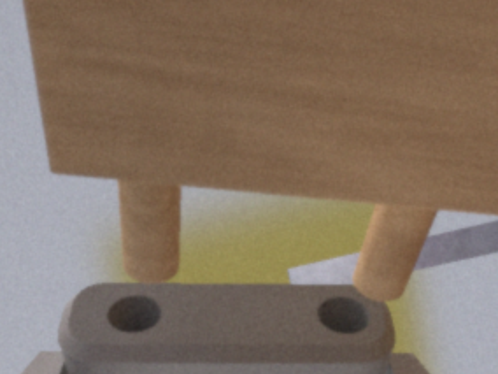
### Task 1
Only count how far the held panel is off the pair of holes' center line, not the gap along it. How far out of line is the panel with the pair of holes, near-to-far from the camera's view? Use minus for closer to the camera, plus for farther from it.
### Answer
-1.3 mm

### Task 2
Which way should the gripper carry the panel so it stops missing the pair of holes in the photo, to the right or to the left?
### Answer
It should carry it to the left.

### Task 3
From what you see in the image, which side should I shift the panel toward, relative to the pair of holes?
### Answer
The left

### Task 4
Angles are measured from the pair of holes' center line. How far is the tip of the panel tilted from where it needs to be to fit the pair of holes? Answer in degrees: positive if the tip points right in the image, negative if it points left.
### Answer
-5°

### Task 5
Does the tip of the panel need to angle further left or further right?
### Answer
Further right

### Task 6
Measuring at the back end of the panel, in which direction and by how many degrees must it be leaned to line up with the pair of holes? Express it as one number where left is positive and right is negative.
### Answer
+5°
